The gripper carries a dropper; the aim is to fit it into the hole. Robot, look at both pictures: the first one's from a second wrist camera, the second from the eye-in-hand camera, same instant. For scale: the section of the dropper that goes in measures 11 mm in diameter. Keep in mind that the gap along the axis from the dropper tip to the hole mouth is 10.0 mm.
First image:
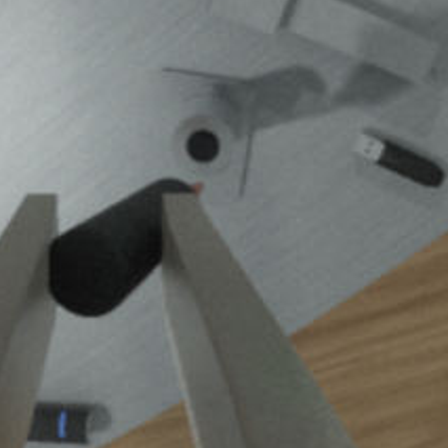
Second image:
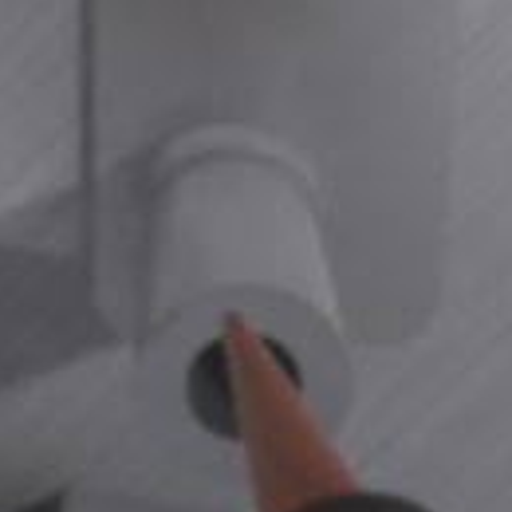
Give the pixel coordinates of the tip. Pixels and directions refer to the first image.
(201, 184)
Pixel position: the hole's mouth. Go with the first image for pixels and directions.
(202, 146)
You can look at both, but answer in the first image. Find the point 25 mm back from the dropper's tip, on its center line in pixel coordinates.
(186, 196)
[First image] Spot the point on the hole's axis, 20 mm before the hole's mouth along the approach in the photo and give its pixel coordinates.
(199, 159)
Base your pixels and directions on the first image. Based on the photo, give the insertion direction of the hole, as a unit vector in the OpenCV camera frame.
[0.18, -0.31, 0.93]
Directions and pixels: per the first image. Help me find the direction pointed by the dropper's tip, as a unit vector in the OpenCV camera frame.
[0.31, -0.19, 0.93]
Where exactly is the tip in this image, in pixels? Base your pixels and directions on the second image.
(232, 320)
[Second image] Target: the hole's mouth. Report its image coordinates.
(243, 387)
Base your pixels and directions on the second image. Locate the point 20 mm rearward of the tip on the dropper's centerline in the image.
(273, 417)
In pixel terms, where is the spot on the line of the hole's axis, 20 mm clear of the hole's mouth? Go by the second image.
(251, 466)
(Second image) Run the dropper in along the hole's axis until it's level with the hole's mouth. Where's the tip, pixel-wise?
(229, 286)
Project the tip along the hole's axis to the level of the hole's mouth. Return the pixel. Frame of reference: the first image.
(203, 177)
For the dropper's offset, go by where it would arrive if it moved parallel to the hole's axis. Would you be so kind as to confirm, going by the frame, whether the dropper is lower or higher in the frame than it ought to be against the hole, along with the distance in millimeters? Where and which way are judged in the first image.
Lower, 11 mm
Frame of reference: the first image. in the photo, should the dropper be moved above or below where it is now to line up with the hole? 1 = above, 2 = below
1
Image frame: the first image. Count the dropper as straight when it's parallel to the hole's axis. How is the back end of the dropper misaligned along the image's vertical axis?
Tilted up
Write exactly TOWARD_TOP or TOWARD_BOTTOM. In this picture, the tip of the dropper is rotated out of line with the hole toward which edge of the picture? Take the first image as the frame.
TOWARD_BOTTOM
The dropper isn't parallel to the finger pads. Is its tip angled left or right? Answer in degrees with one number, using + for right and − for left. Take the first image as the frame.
18
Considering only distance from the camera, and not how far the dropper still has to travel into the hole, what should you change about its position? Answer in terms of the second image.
Move it farther from the camera
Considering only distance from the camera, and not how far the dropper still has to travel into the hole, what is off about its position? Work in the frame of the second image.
It is too close to the camera
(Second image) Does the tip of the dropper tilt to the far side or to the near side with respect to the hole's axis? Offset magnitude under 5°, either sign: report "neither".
near side
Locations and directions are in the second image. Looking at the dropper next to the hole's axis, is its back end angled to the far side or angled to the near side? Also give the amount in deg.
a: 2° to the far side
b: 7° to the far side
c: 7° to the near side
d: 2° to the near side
b
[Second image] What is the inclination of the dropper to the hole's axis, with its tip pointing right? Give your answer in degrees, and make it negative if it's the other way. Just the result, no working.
-8
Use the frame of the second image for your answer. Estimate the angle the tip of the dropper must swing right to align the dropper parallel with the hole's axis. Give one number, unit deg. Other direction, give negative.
8
